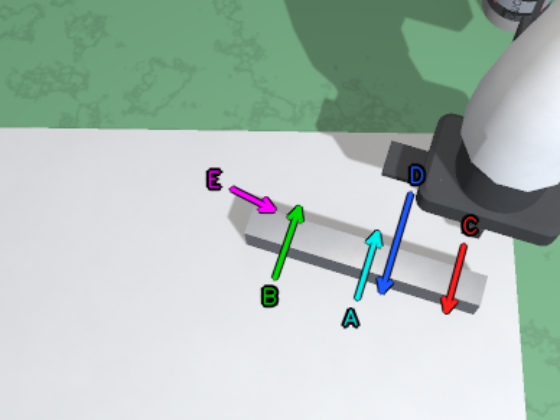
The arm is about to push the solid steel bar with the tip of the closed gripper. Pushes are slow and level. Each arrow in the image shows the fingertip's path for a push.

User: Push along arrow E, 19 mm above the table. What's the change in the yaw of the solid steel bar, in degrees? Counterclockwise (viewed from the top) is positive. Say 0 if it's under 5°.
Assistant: 0
